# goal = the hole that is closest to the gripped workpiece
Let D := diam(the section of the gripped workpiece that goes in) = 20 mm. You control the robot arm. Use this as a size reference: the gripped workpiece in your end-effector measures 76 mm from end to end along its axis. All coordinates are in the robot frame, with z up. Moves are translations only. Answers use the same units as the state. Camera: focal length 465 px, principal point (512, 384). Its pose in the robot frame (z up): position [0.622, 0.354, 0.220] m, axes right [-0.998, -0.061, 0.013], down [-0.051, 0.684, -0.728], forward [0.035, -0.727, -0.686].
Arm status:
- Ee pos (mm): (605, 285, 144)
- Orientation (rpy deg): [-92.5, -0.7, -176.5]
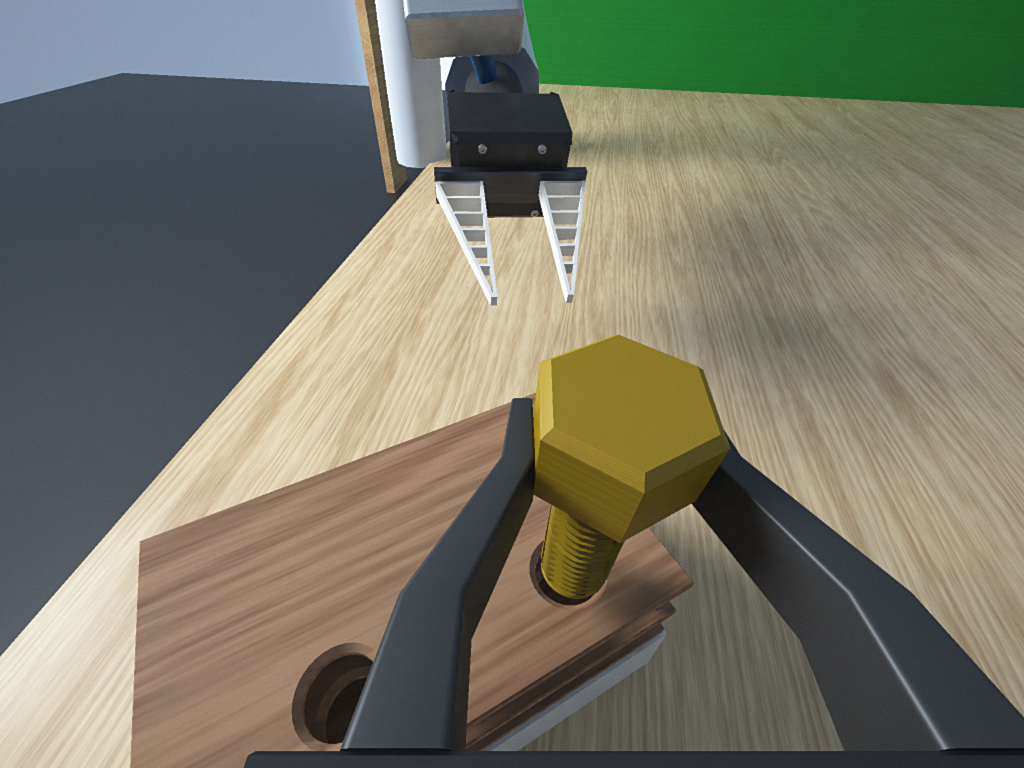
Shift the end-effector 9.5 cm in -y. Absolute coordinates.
(605, 190, 144)
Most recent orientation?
[-92.5, -0.7, -176.5]
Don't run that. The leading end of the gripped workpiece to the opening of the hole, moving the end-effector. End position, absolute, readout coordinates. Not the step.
(605, 281, 133)
